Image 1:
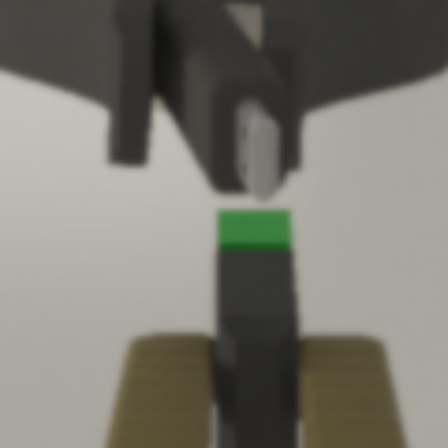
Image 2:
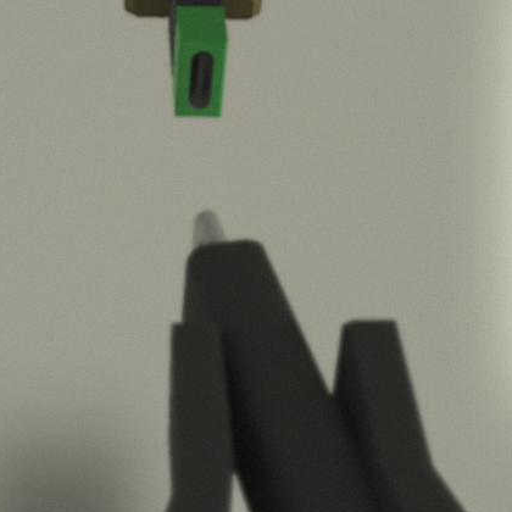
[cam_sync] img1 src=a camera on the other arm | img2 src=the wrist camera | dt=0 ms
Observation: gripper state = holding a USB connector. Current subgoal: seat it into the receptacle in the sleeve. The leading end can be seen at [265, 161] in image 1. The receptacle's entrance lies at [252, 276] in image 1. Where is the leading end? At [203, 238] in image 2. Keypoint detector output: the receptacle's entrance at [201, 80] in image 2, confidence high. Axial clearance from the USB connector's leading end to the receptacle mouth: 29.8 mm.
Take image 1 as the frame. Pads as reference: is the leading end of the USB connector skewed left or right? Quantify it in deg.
11.3° right

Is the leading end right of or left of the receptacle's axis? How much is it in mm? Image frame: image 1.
1.5 mm right

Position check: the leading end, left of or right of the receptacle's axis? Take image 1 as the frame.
Right

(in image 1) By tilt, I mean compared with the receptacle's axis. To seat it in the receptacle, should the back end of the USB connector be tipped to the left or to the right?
right

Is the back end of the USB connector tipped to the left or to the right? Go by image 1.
left

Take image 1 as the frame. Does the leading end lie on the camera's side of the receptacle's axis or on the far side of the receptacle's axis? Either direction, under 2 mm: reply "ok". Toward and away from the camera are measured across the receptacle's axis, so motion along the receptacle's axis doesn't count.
ok

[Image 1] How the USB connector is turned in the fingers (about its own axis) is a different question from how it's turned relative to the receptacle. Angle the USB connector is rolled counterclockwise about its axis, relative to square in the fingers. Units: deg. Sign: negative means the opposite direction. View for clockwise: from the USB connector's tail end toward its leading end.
-2.3

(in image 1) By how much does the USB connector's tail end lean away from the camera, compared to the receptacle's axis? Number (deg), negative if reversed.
-1.2

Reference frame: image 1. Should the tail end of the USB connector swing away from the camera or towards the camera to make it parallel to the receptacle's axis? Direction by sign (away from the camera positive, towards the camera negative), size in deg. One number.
1.2
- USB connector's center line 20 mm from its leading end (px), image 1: [223, 99]
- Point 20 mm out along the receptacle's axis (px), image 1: [249, 194]
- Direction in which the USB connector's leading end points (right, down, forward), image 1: [0.21, 0.28, -0.94]
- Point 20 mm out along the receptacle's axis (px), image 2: [211, 180]
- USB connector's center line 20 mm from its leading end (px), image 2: [258, 375]
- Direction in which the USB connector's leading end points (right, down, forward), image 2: [-0.21, -0.62, 0.76]
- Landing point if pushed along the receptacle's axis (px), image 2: [188, 82]
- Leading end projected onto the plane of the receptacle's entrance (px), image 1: [271, 279]
